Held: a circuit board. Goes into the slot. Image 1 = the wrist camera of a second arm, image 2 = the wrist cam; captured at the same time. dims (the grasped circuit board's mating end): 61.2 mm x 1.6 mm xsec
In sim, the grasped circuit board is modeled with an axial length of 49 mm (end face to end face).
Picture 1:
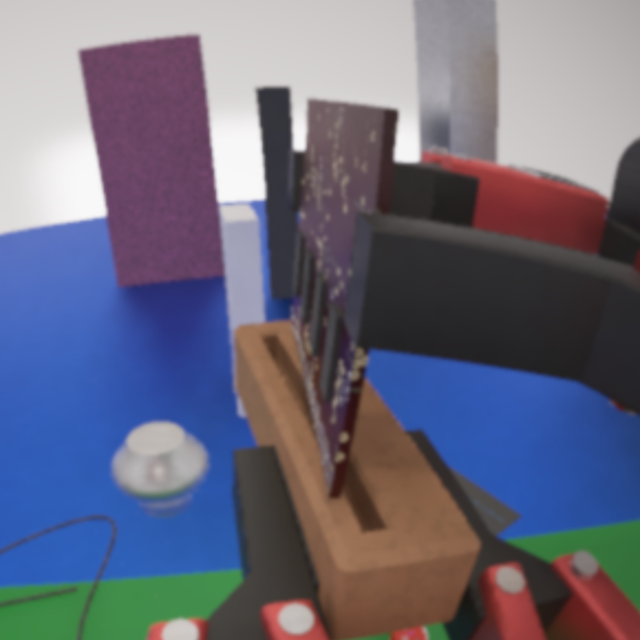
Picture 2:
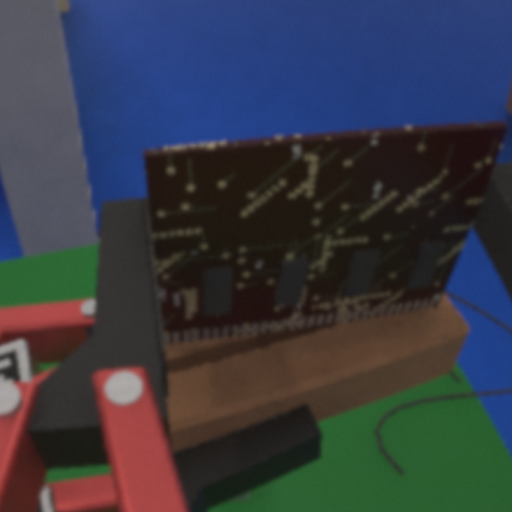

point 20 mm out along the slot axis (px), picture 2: (298, 262)

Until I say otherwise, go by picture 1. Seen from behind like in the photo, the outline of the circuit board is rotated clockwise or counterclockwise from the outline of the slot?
clockwise
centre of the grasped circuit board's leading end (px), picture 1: (310, 390)
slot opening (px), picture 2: (290, 330)
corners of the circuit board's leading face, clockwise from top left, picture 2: (165, 338), (430, 303), (433, 309), (166, 345)
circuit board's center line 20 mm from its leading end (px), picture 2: (319, 261)
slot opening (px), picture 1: (311, 405)

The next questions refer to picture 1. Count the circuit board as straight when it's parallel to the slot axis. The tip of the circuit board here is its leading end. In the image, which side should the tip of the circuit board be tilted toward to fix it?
Right

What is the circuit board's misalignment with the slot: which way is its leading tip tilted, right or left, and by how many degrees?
Left, 4 degrees

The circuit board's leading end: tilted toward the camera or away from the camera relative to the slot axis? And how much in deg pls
1° toward

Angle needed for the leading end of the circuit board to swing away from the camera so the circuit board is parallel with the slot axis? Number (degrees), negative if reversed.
1
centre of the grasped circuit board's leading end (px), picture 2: (306, 324)
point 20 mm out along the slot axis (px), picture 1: (316, 296)
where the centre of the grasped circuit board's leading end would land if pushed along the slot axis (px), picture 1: (310, 396)

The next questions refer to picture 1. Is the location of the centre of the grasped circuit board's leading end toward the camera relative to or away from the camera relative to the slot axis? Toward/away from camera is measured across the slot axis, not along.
away
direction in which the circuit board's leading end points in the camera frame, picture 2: [0.09, 0.68, 0.72]
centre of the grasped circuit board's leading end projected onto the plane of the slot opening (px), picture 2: (305, 328)
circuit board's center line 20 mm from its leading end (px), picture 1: (323, 282)

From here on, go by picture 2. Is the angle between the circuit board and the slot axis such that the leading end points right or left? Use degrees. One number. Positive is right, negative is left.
-2

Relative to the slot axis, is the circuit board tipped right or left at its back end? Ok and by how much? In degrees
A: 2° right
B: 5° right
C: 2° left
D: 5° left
A
